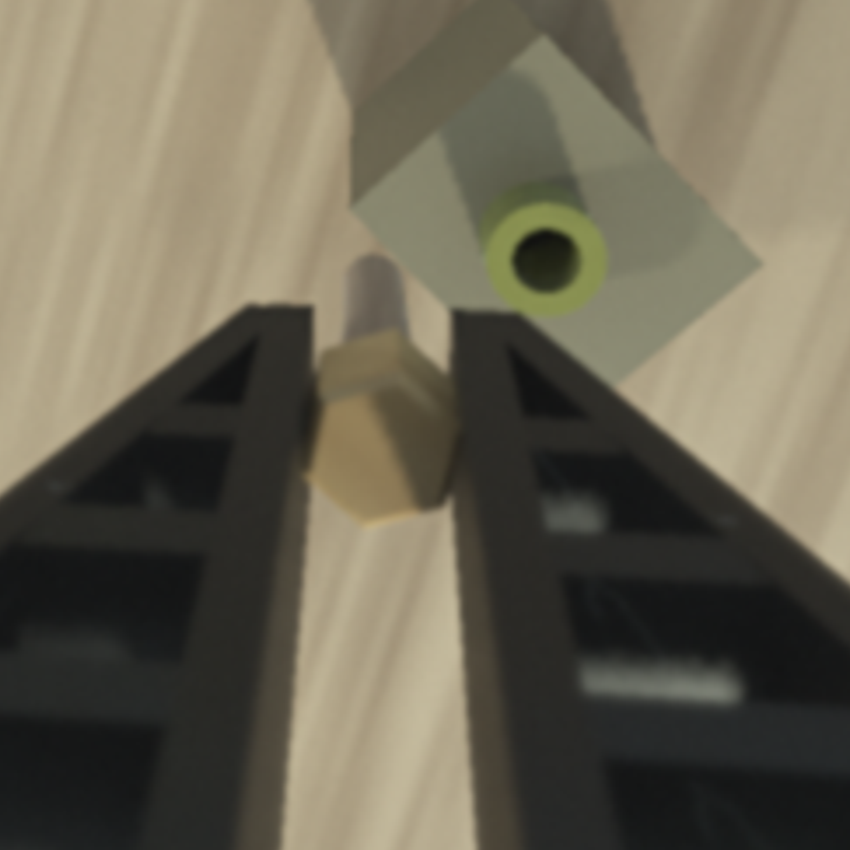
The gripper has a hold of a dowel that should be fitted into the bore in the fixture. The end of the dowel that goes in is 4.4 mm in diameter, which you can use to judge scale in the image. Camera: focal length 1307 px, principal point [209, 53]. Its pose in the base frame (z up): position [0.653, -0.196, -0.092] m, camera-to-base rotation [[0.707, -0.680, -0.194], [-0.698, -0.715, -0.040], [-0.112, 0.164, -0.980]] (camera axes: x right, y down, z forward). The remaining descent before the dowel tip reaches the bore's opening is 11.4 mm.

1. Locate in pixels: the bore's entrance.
[546, 260]
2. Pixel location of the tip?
[373, 281]
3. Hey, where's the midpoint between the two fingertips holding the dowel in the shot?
[381, 375]
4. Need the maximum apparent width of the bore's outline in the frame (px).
71
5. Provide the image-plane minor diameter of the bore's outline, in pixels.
66
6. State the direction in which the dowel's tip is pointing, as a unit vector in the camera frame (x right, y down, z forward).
[0.11, -0.12, 0.99]
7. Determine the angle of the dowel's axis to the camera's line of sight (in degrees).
17
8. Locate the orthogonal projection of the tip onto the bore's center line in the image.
[568, 310]
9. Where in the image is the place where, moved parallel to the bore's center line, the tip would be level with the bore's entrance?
[371, 234]
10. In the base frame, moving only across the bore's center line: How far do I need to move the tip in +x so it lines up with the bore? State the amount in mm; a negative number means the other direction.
8.9
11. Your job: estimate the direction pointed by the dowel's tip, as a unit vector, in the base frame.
[-0.03, -0.03, -1.00]
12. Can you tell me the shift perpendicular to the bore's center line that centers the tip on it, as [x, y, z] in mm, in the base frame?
[8.9, -11.1, 0.0]
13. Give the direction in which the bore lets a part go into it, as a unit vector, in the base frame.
[0.00, 0.00, -1.00]
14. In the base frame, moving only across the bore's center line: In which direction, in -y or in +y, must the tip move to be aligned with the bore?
-y
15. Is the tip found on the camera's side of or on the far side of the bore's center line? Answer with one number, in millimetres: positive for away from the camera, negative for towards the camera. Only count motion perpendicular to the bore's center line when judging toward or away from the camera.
-5.2
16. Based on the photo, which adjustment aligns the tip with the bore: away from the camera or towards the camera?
away
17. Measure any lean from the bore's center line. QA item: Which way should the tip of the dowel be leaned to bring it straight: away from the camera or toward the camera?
The tip should be leaned 2° toward the camera.
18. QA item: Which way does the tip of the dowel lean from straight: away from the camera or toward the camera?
The tip leans 2° away from the camera.
